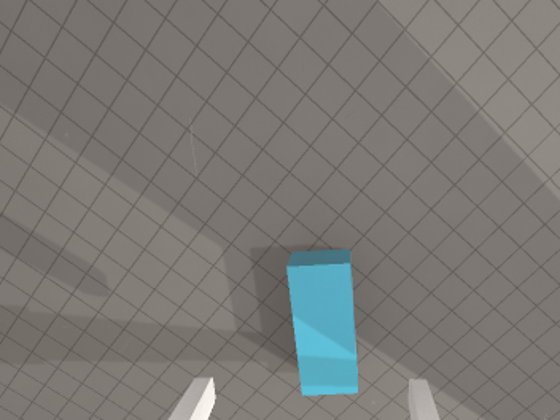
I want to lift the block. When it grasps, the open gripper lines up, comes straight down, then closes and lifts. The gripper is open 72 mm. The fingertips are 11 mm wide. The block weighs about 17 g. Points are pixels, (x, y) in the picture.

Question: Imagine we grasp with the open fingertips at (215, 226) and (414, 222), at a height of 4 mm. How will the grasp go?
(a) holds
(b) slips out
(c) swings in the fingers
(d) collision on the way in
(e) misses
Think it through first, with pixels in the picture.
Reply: Way in: clear.
Between the pads: nothing. They close 5 mm to the side of it.
Answer: e
